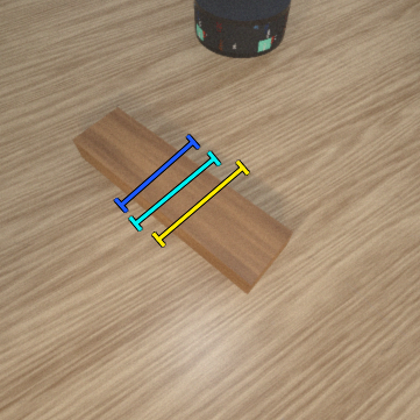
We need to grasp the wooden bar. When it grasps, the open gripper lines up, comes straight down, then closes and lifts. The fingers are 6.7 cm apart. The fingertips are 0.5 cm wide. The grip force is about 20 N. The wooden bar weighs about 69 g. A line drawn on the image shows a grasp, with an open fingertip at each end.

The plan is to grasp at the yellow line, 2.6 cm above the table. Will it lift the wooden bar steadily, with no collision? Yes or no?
No
